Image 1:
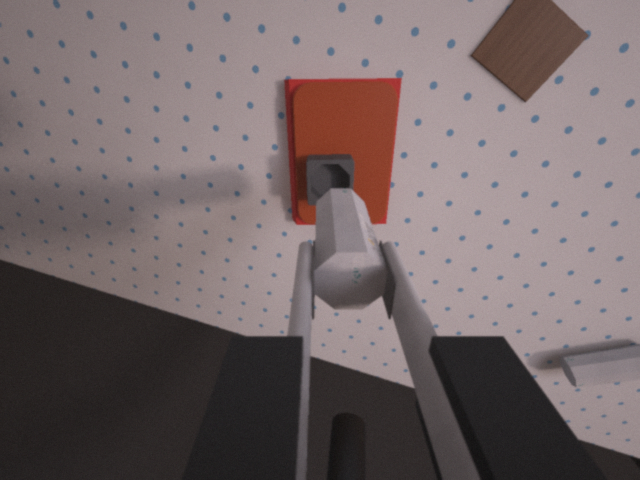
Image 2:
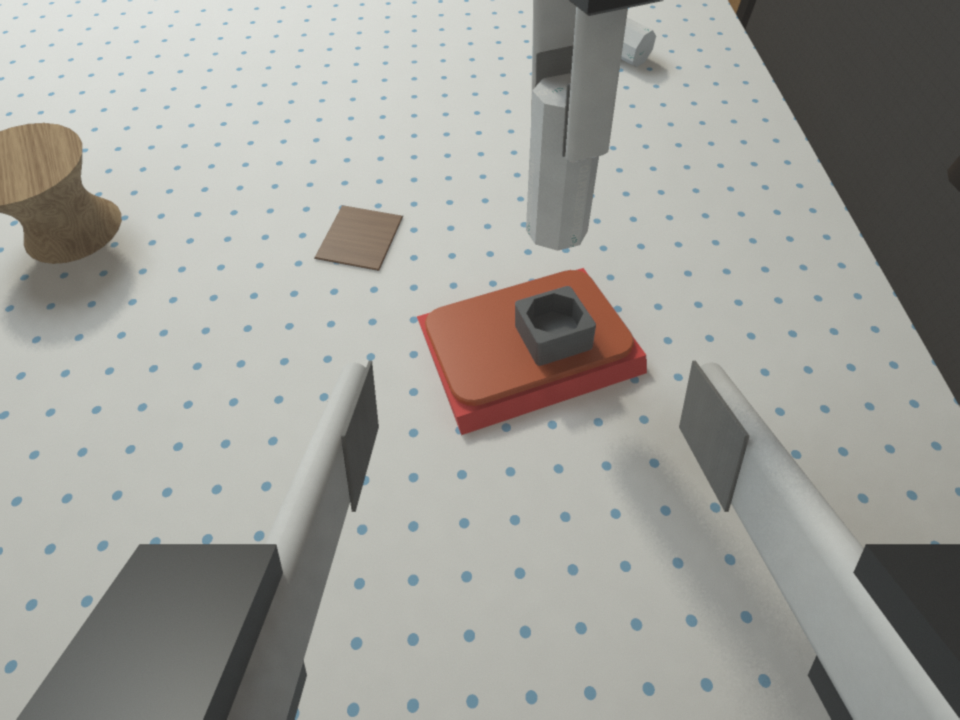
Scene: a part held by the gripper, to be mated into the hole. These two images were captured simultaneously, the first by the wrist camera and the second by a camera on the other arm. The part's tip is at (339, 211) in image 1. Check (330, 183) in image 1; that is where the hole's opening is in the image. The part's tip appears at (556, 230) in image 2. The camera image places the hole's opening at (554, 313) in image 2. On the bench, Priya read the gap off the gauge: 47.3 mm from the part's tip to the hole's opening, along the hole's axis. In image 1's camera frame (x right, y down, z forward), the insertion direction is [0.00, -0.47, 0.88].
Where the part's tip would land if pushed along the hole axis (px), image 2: (551, 308)
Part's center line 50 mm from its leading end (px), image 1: (347, 266)
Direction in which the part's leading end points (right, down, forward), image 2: [0.02, 0.64, 0.77]
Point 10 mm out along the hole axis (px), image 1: (330, 188)
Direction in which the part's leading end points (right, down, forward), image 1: [0.00, -0.50, 0.87]
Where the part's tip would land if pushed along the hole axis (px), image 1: (335, 183)
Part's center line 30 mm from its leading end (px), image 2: (563, 167)
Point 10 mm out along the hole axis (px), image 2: (555, 298)
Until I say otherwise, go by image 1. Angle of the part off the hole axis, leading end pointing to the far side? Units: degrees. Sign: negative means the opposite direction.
-2
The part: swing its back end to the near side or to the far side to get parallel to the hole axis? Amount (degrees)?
Near side, 2°
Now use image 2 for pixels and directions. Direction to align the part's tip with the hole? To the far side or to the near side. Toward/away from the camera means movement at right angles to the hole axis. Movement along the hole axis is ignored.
Near side
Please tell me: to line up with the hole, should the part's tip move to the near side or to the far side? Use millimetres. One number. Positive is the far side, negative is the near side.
-3.1
